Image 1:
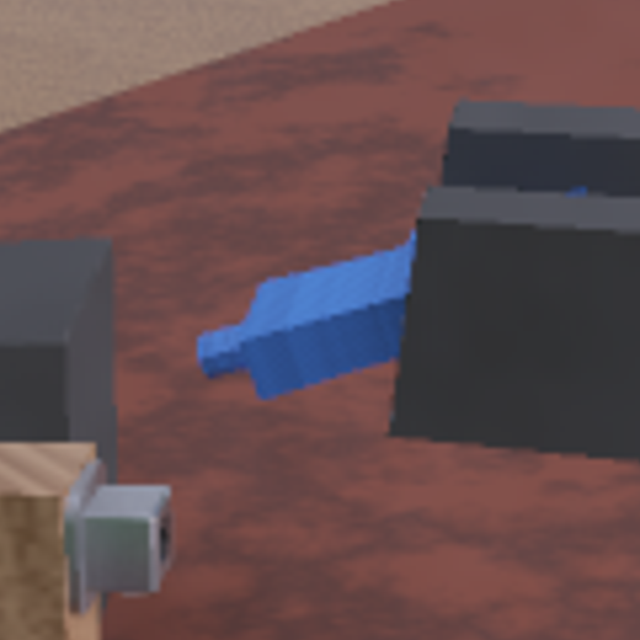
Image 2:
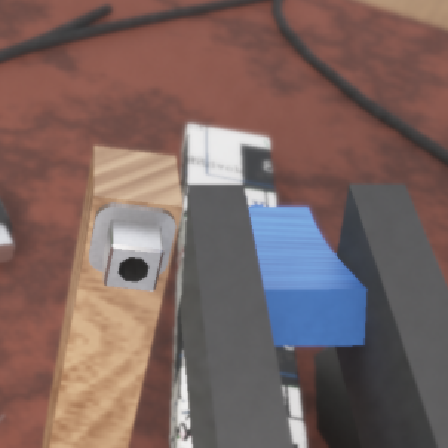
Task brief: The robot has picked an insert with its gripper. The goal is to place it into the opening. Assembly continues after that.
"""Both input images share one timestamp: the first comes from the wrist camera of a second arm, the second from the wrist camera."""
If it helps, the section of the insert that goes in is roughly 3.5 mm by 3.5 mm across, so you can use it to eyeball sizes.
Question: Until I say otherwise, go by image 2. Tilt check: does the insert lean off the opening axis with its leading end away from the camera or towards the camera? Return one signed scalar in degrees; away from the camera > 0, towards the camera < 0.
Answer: +17

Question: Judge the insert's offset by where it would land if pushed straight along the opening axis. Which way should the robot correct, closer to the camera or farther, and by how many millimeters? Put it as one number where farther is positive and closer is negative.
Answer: +6.0 mm
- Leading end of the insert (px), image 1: (204, 357)
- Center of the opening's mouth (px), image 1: (164, 540)
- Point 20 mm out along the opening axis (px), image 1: (420, 547)
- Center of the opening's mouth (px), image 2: (133, 269)
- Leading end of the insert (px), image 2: (256, 217)
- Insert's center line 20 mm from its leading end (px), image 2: (287, 275)
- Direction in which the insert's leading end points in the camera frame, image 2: [-0.01, -0.16, 0.99]
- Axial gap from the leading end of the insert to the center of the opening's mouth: 0.7 mm
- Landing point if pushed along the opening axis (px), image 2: (255, 214)
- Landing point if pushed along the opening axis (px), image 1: (196, 357)

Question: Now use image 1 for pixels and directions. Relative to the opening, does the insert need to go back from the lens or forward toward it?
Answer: Forward toward the lens, 9.5 mm.
